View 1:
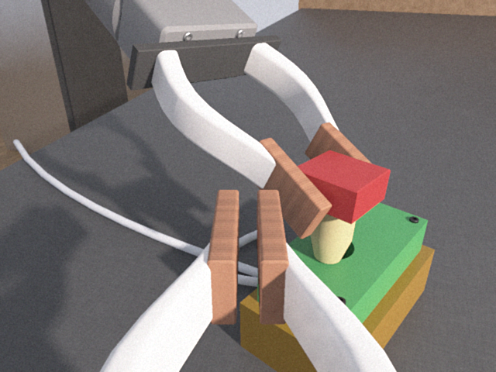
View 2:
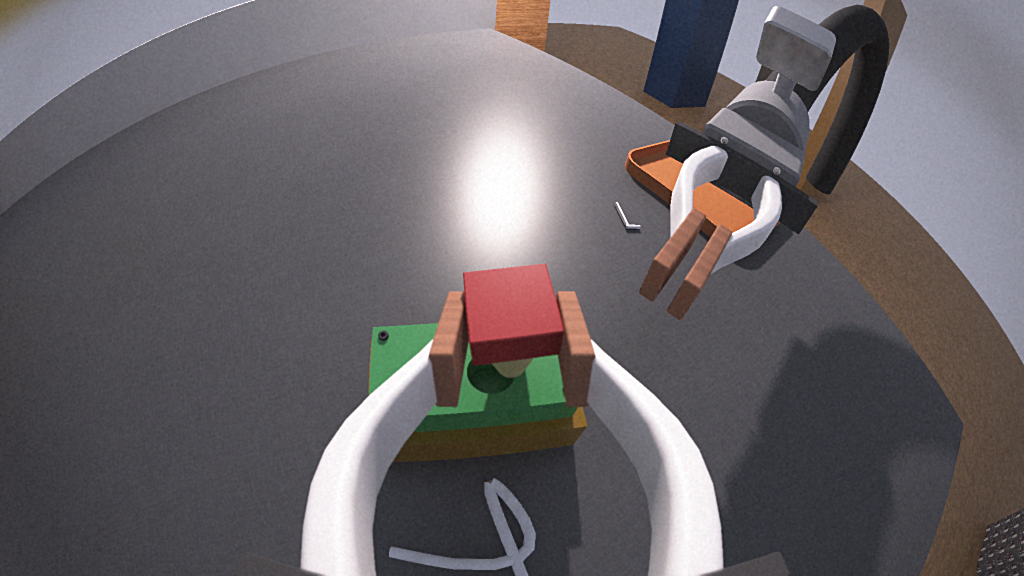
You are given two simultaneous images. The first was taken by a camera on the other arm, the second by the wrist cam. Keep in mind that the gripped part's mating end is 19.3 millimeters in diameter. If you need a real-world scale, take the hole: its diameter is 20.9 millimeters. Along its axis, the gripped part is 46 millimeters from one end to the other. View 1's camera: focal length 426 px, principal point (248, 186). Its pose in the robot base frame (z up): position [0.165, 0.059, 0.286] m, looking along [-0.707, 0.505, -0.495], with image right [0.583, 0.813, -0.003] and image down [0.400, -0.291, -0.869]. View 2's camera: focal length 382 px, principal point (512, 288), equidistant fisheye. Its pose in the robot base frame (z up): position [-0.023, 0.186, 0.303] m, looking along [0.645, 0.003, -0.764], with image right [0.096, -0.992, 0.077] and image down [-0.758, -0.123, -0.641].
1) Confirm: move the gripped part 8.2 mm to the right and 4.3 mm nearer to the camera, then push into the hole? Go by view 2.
No. That move goes the wrong way. Tilt the gripped part's top 4.4° to the right, pivoting on its tip. Move the gripped part 8.2 mm to the left and 4.3 mm nearer to the camera. Then push it straight in.
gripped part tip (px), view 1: (327, 255)
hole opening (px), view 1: (332, 246)
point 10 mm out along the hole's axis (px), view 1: (334, 229)
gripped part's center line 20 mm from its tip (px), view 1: (333, 219)
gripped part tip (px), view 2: (511, 364)
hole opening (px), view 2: (491, 371)
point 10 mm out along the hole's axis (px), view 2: (491, 360)
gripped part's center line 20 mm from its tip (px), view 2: (510, 340)
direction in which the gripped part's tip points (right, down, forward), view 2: [0.00, 0.64, 0.77]
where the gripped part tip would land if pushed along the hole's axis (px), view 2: (510, 365)
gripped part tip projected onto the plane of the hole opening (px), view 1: (327, 256)
